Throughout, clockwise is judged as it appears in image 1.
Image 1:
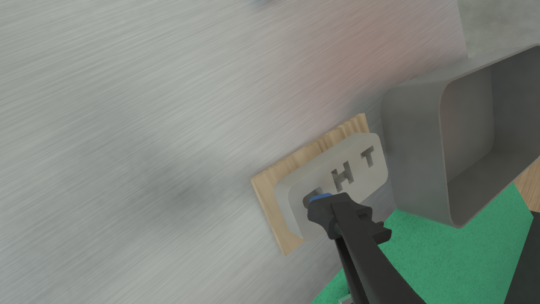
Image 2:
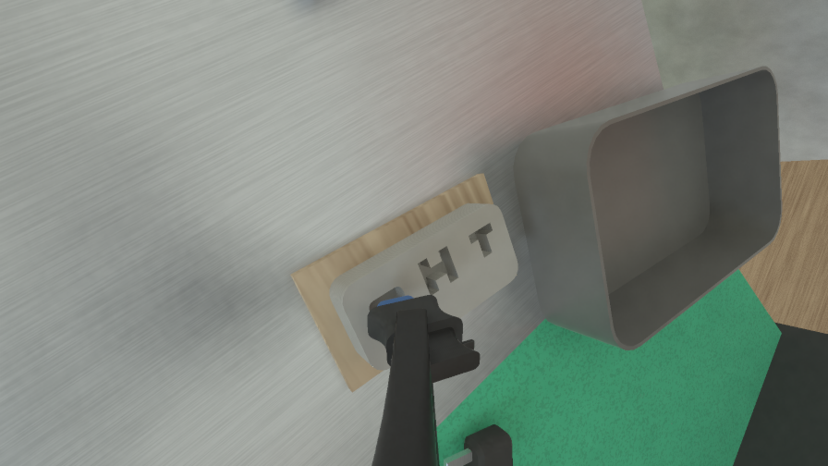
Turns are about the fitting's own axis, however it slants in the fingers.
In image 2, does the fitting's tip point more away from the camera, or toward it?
away

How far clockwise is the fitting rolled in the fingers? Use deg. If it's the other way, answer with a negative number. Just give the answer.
6
